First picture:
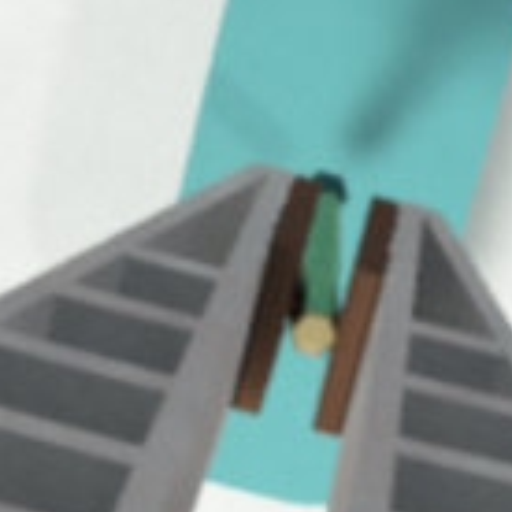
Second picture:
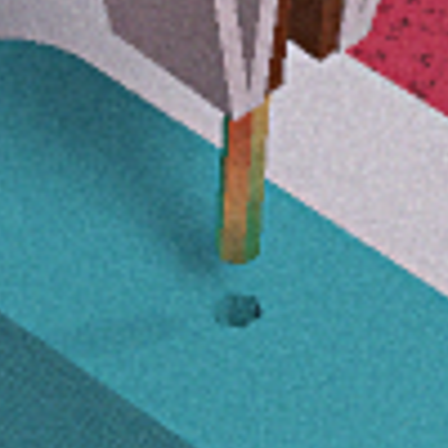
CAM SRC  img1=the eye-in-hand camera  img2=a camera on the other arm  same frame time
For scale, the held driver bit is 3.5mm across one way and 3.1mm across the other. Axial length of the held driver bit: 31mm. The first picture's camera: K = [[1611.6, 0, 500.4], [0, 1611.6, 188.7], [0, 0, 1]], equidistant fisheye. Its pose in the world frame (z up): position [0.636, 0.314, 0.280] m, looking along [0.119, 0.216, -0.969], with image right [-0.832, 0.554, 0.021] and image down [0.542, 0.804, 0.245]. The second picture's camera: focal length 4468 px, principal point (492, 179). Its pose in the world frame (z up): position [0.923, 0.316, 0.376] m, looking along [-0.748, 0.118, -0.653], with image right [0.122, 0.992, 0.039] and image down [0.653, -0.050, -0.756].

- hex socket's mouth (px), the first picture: (325, 193)
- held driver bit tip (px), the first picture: (322, 209)
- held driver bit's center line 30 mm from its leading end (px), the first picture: (313, 329)
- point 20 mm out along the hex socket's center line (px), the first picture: (304, 256)
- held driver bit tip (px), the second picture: (237, 253)
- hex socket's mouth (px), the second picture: (236, 310)
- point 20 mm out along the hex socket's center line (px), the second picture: (236, 113)
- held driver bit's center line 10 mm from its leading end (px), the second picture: (243, 150)
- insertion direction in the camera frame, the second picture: [-0.04, 0.76, 0.65]
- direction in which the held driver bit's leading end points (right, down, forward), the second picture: [-0.09, 0.79, 0.61]
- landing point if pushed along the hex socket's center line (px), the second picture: (236, 308)
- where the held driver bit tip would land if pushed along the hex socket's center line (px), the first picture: (327, 192)
